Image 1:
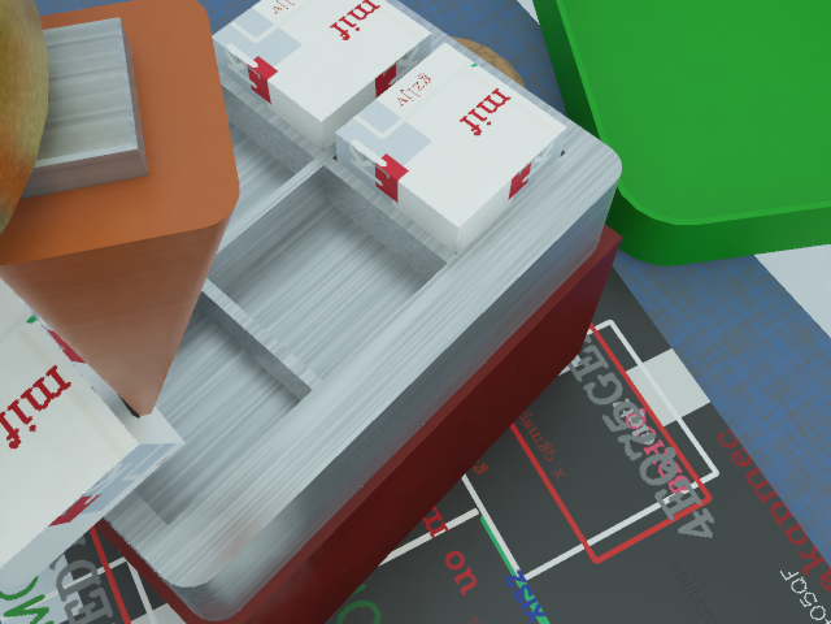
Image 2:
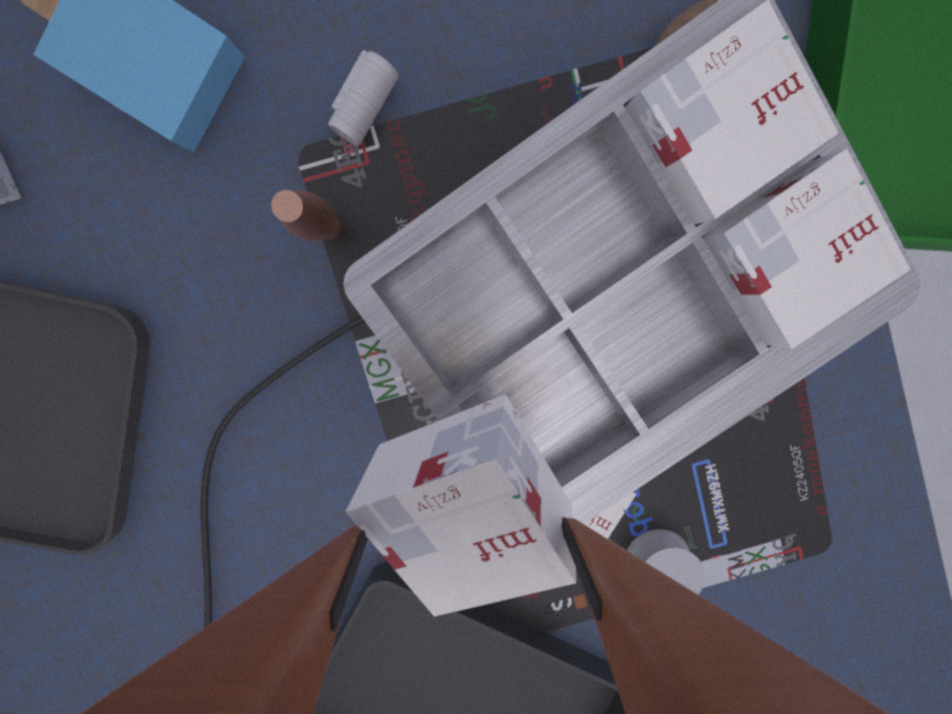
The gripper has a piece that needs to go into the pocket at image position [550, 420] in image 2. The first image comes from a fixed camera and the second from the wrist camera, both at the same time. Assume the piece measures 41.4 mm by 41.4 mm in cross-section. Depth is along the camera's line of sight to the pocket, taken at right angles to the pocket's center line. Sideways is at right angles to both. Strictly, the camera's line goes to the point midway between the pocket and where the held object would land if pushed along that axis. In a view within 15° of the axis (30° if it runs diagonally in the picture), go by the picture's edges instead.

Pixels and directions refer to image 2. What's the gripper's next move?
Swing the piece's rear end 16° right and 15° to the near side, pivoting on its leading end. Roll it 6° counterclockwise, as seen from its rear end. Move the piece 27.3 mm right and 1.7 mm to the near side. Then slide it straight in.
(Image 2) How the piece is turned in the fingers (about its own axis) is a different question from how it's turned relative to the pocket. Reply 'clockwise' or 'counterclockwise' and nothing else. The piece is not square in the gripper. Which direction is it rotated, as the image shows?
counterclockwise
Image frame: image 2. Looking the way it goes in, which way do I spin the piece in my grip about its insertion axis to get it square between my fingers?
Clockwise
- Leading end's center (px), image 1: [46, 434]
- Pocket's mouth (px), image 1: [178, 393]
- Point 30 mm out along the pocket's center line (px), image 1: [149, 334]
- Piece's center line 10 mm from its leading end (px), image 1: [23, 434]
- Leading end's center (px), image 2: [475, 474]
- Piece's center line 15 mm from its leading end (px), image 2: [468, 513]
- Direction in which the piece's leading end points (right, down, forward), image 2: [0.13, -0.46, 0.88]
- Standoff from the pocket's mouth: 16.4 mm
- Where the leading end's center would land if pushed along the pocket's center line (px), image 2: [473, 454]
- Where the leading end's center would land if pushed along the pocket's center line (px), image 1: [70, 461]
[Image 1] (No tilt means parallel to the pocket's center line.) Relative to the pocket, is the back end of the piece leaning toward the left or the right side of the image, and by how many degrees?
Toward the left side, 6 degrees
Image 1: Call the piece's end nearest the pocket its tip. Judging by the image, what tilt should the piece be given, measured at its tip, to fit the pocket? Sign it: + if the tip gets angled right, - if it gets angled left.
-6°
